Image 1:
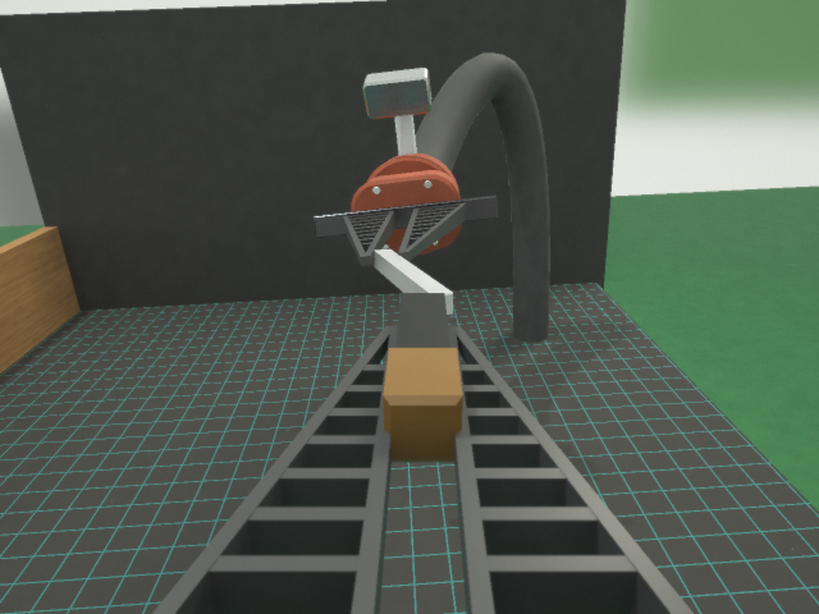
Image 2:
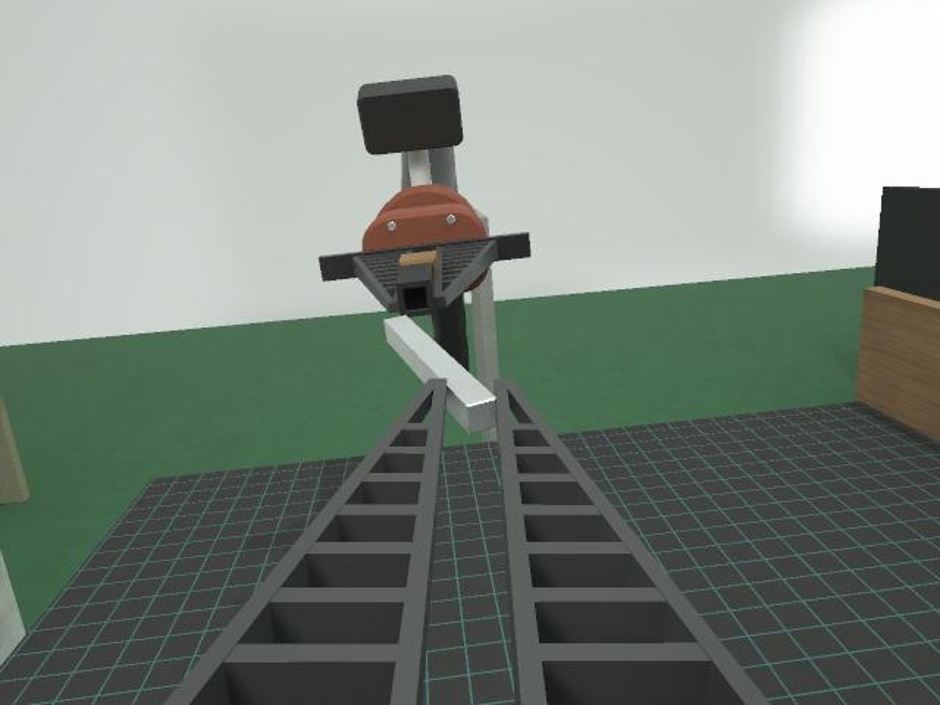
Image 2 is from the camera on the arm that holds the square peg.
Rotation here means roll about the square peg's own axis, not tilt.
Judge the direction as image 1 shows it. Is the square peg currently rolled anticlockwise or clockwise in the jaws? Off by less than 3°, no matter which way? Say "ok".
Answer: Clockwise
